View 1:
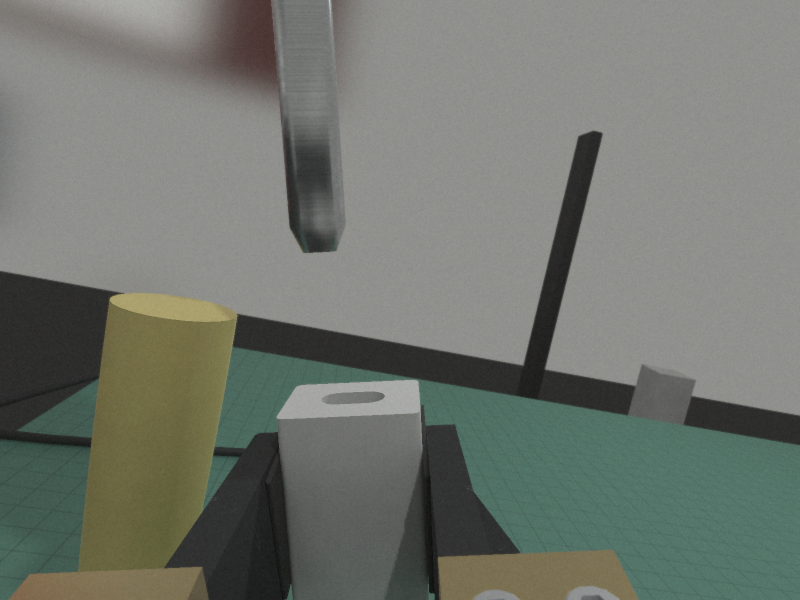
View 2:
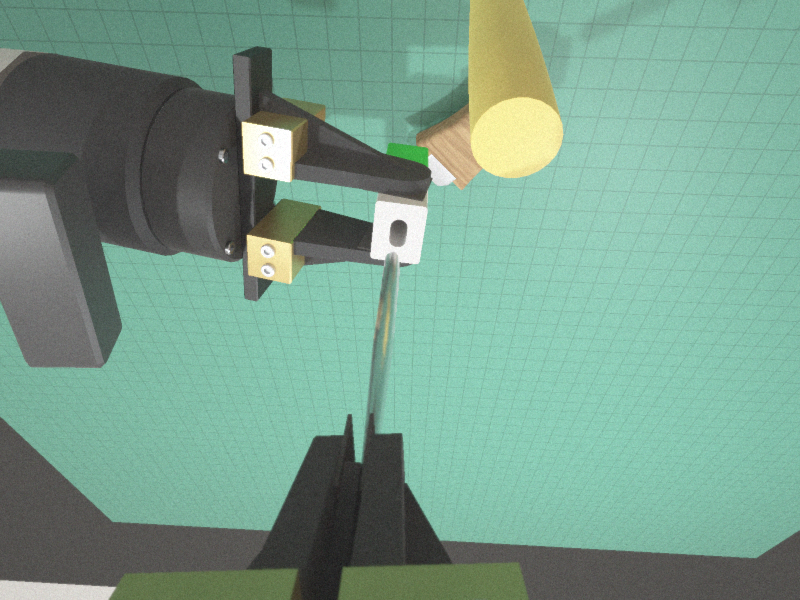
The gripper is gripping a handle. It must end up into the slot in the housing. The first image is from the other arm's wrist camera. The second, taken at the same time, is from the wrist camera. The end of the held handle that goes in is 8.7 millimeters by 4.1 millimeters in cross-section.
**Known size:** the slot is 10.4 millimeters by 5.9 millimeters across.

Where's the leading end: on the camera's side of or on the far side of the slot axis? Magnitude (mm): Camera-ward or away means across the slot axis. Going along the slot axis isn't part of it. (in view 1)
camera's side, 0.2 mm
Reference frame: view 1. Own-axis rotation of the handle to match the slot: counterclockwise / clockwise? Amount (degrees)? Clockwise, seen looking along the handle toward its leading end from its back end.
clockwise, 10°
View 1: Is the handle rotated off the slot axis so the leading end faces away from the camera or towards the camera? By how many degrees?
0°
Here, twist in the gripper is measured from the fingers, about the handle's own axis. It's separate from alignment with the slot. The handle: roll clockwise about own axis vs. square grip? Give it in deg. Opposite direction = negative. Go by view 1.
0
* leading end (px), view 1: [319, 251]
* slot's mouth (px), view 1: [353, 397]
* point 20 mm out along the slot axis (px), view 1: [345, 276]
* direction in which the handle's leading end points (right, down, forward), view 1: [0.05, 0.99, 0.15]
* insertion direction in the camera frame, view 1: [0.05, 0.99, 0.15]
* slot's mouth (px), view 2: [398, 233]
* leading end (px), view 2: [393, 259]
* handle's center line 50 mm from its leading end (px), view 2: [380, 369]
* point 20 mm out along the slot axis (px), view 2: [394, 263]
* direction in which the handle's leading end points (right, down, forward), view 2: [0.05, -0.56, 0.83]
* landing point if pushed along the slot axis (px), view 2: [397, 223]
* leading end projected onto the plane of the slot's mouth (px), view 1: [330, 400]
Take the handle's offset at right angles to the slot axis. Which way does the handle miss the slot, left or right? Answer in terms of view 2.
left
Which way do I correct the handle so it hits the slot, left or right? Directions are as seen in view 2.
right
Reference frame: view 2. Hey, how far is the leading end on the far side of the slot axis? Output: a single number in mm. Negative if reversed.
-3.7
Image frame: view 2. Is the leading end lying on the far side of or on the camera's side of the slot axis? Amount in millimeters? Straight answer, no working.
camera's side, 3.7 mm
